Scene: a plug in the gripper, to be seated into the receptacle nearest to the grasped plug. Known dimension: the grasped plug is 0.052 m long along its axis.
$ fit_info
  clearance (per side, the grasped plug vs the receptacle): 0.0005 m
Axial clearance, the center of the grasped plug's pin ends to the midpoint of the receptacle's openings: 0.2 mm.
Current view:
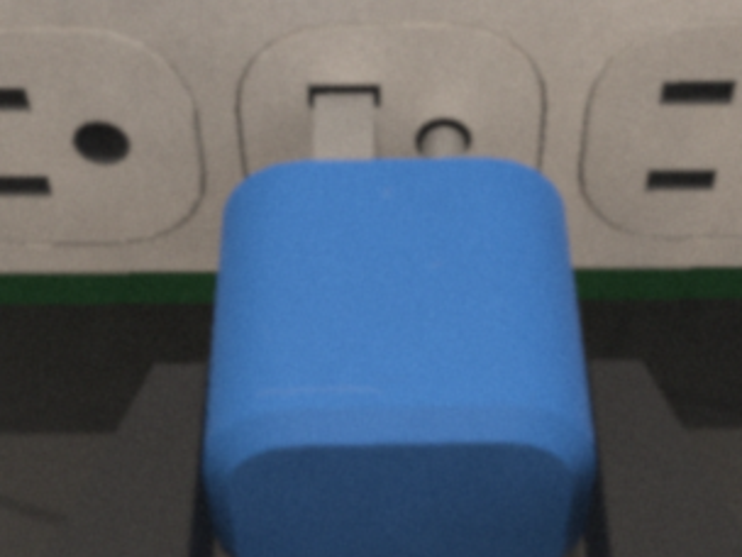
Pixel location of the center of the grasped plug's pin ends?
[391, 141]
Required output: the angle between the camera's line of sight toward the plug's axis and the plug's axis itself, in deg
41 degrees
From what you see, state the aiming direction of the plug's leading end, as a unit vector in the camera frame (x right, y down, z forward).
[-0.01, -0.80, 0.61]
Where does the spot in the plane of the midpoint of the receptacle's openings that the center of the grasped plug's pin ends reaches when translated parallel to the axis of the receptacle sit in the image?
[391, 140]
